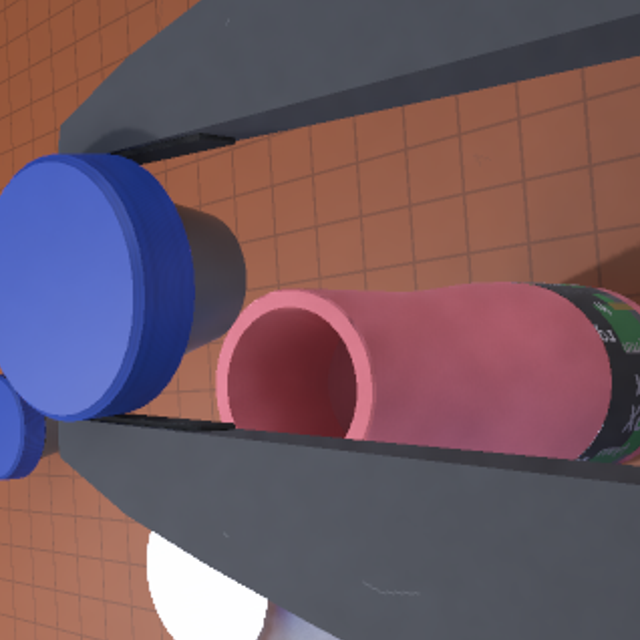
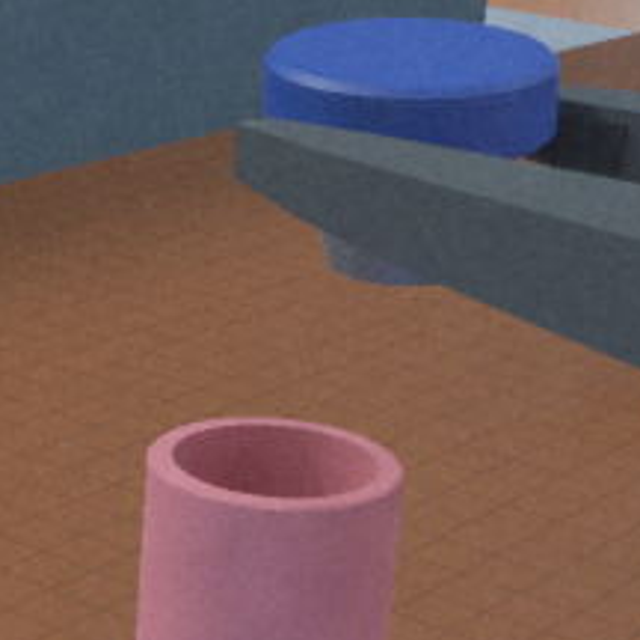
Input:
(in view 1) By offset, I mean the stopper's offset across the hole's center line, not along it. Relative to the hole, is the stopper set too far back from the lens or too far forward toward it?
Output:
Too far forward toward the lens, 4 mm.

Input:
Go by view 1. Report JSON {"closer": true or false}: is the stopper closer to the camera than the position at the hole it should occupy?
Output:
{"closer": true}

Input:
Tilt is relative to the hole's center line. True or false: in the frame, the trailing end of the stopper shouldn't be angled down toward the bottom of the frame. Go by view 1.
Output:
True

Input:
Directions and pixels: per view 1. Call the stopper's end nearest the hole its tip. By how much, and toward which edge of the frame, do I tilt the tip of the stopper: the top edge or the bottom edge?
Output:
5° toward the bottom edge

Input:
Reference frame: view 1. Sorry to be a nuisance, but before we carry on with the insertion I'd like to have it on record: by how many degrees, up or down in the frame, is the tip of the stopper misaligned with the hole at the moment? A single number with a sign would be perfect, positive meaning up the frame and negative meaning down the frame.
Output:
+5°

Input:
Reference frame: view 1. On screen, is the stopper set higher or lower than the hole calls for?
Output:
higher
